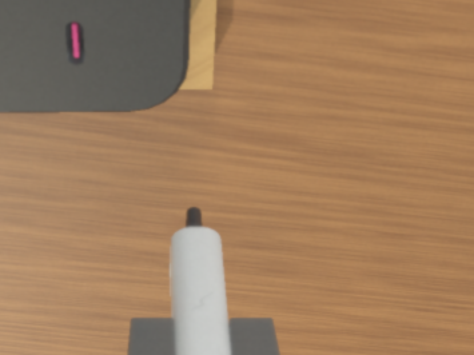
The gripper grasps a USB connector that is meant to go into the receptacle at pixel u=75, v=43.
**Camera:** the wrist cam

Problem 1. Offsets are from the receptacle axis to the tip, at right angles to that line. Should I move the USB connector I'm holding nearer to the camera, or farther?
I should move it nearer.

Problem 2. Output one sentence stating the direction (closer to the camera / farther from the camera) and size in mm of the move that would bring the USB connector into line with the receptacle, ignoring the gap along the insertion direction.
Move it 20.2 mm closer to the camera.

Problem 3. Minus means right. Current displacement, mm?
-20.7 mm

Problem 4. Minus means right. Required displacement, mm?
20.7 mm

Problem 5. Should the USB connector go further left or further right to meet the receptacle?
left
